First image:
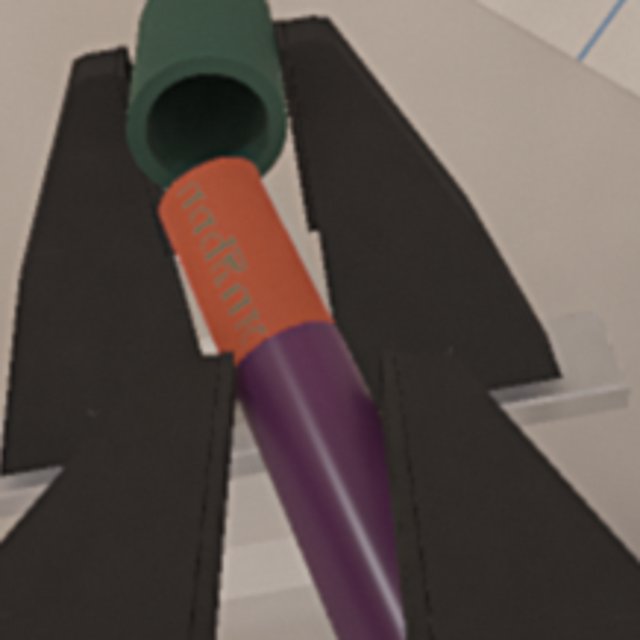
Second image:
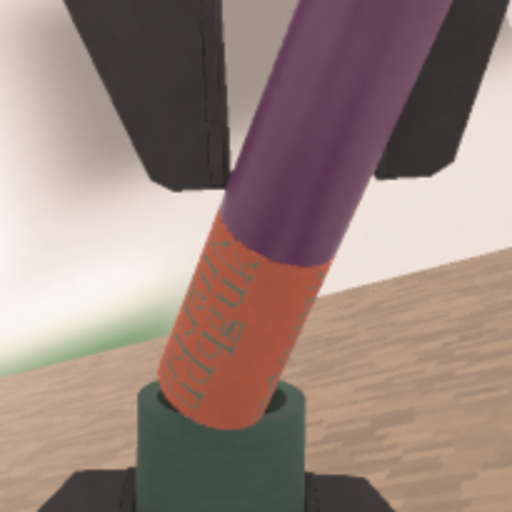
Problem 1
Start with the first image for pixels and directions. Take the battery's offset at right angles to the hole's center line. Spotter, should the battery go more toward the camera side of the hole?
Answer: Yes
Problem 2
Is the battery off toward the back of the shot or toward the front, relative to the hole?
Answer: Toward the back
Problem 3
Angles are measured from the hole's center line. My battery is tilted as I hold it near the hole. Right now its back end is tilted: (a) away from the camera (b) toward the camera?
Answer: a
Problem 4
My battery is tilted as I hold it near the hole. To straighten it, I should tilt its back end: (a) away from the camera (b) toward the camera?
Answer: b
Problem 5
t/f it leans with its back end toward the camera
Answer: false
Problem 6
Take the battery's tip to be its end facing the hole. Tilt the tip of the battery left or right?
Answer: Right
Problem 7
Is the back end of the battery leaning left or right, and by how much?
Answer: Right, 21°
